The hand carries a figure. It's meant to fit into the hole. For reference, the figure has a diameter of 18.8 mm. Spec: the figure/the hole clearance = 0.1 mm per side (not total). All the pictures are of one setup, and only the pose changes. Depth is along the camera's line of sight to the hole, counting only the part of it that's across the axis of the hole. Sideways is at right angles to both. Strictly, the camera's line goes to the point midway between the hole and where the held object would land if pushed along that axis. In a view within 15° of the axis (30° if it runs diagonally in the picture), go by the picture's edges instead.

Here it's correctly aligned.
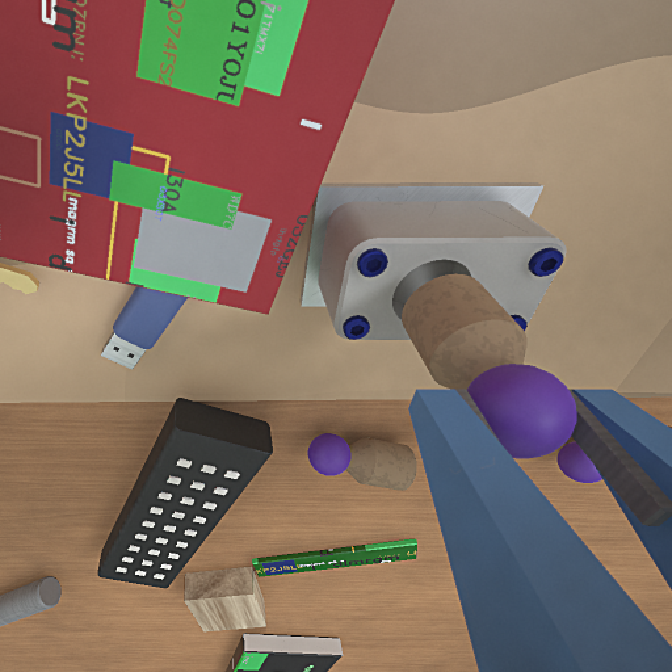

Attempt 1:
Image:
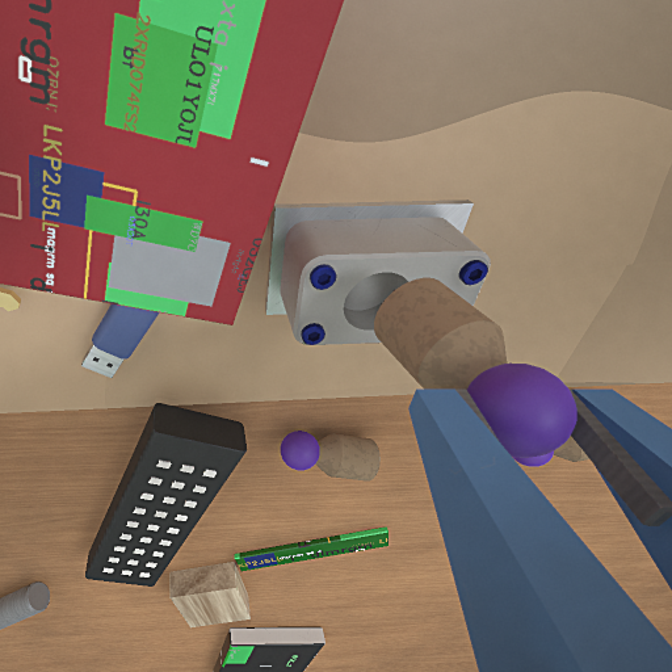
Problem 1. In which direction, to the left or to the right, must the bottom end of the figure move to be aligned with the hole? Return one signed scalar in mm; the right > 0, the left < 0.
-5.1

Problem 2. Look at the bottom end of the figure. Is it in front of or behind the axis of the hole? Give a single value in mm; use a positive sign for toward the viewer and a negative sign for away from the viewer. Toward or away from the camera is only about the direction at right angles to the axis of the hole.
6.4

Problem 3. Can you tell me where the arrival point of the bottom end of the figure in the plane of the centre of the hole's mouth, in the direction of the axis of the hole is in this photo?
[384, 276]

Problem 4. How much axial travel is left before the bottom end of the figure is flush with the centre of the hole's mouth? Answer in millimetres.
17.0 mm
